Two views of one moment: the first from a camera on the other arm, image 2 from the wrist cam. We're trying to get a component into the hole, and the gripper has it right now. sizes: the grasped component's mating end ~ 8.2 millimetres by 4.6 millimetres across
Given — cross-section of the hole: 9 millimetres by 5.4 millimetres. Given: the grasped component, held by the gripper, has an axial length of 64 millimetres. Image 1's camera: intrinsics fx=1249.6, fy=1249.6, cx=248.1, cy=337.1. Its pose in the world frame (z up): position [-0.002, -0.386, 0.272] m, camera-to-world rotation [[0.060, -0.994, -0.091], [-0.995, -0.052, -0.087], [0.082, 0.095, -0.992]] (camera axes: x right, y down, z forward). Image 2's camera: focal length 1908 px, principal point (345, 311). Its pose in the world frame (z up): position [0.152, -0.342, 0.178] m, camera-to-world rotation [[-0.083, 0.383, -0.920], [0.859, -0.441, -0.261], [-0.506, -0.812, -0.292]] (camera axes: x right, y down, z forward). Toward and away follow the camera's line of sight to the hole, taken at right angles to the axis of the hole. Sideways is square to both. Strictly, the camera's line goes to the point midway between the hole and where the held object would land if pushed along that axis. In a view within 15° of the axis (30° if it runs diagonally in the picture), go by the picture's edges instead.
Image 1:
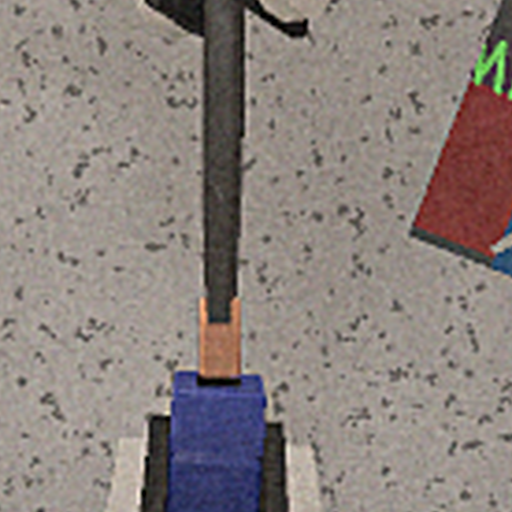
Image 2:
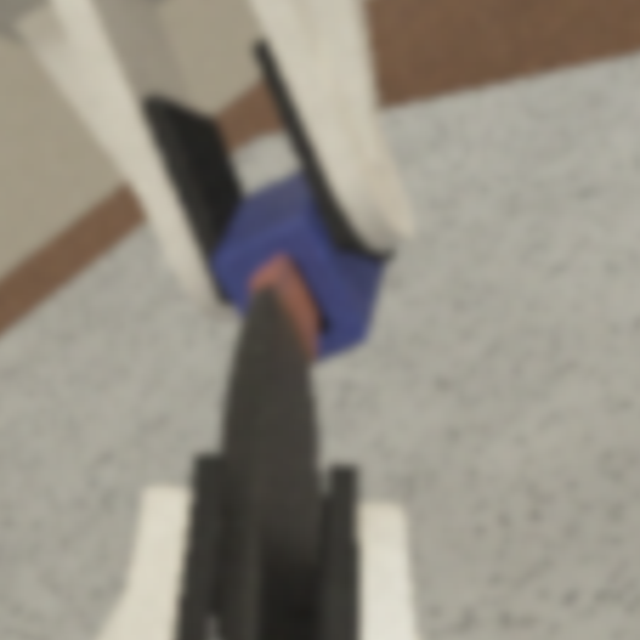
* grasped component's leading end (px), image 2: (281, 293)
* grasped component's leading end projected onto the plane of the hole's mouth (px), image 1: (219, 383)
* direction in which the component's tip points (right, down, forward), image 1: [-0.01, 1.00, -0.02]
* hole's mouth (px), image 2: (289, 302)
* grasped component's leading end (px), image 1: (220, 376)
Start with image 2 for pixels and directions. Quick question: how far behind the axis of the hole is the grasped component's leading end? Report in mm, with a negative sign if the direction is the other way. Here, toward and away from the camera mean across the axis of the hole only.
-0.9
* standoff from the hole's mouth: 0.8 mm
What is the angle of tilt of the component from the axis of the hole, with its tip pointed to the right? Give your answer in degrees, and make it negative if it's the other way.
-8
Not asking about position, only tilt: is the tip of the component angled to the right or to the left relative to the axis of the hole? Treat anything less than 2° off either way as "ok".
left
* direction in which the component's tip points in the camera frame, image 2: [-0.01, -0.46, 0.89]
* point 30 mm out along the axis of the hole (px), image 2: (242, 425)
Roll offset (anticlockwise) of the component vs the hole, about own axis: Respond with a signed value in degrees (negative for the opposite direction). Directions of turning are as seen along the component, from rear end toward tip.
-5
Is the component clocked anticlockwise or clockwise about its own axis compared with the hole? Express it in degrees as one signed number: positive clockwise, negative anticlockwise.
5
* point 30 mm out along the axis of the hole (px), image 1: (234, 123)
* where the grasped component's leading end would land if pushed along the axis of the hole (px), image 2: (282, 291)
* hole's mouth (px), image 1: (219, 381)
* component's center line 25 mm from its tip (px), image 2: (274, 423)
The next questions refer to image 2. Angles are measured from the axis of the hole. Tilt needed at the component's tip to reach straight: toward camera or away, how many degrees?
Away, 4°
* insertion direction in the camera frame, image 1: [-0.06, 0.99, 0.13]
